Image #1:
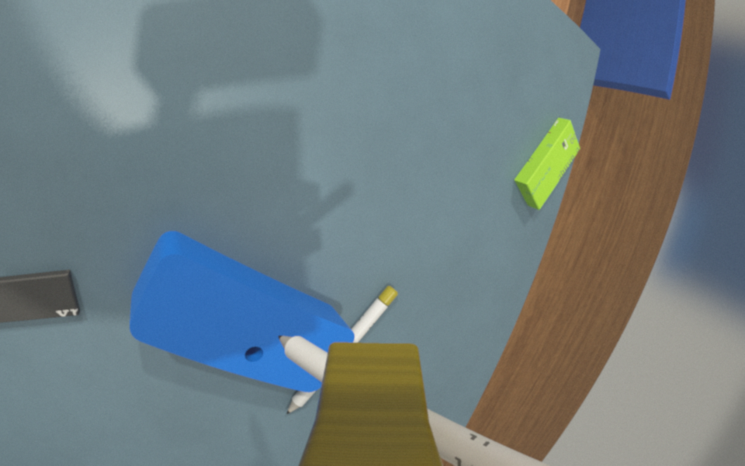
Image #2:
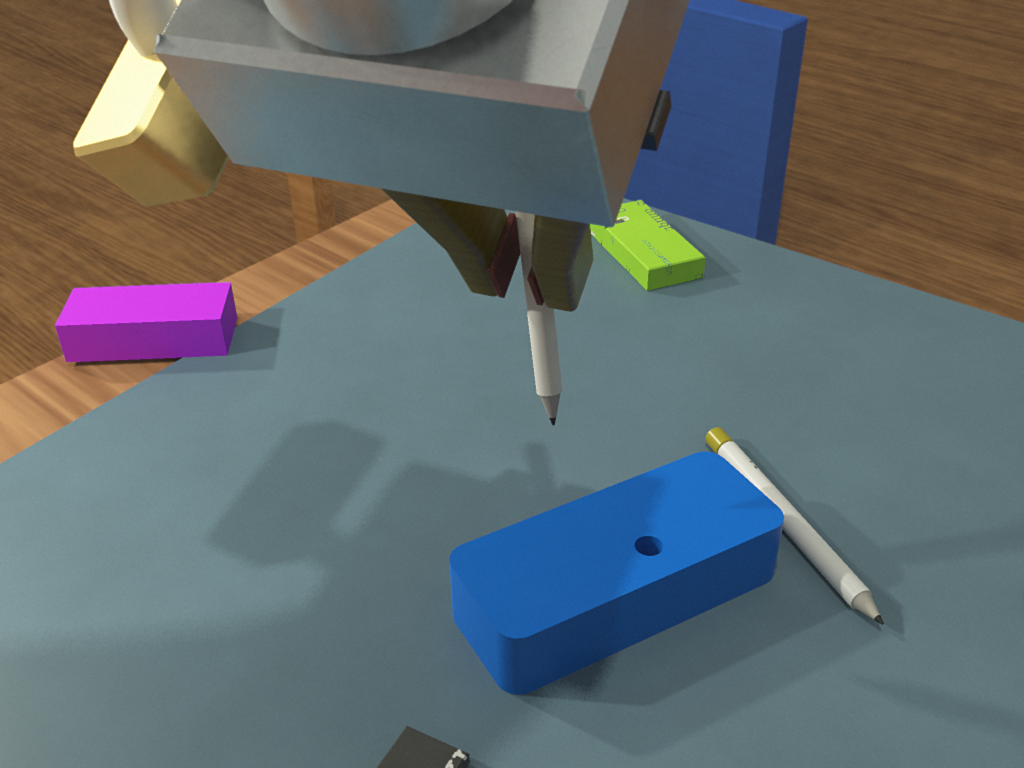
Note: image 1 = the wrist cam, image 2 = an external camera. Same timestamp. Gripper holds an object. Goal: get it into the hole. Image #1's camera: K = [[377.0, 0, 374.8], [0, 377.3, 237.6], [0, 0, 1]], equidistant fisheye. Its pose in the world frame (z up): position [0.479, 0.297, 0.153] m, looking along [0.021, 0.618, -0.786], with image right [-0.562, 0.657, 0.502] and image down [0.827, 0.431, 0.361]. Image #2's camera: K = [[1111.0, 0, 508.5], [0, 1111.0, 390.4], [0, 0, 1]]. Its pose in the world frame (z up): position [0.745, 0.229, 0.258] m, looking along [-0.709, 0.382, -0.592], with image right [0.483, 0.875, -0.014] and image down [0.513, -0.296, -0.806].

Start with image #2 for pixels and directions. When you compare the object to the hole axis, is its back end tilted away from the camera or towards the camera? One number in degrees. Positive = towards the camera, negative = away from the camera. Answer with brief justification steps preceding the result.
If it were straight, the object would be seen about 52° from end-on
It's seen about 68° from end-on
Its back end leans 68 - 52 = 16° away from the camera, so its leading end points towards the camera
=> -16
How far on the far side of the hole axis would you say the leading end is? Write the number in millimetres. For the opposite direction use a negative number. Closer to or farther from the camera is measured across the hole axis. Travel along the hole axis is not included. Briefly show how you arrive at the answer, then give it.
Image #2: leading end at (553, 424), hole at (648, 545)
Image #1: leading end at (279, 336), hole at (254, 354)
Let g be the gap along the axis, d the offset away from image #2's camera, and s the offset to the right in image #2
s ≈ -29.7 mm
In image #2 it looks 32.2 mm out along the axis: 0.72 g + 0.69 d + 0.04 s = 32.2
In image #1 it looks 9.9 mm across the axis (right is positive): 0.99 d + 0.14 s = 9.9
Solving: g = 32.8 mm, d = 14.2 mm
=> +14.2
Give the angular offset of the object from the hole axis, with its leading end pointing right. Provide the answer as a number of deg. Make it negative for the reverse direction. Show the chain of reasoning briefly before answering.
Leading end at (553, 424)
50 mm back along its center line: (534, 259)
If it were straight, that would be at (555, 277)
The difference has a component of 24.0 px left
At about 3.66 px/mm, that's 24.0 / 3.66 = 6.6 mm
Its back end leans asin(6.6 / 50) = 8° that way, so its leading end points right
=> +8
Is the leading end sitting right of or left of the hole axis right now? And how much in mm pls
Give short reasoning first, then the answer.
Leading end at (553, 424), hole at (648, 545)
Gap along the axis ≈ 33.0 mm
Pushed straight in, it lands at (552, 508)
Its miss has a component of 97.9 px left
Scale that way ≈ 3.29 px/mm
Offset = 97.9 / 3.29 = 29.8 mm
=> left, 29.8 mm
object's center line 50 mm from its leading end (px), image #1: (385, 405)
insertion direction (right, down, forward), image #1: [-0.50, -0.36, 0.79]
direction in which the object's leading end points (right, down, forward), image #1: [-0.67, -0.12, 0.73]
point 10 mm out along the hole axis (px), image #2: (650, 521)
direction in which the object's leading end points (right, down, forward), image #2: [0.12, 0.93, 0.34]
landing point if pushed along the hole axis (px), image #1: (254, 288)
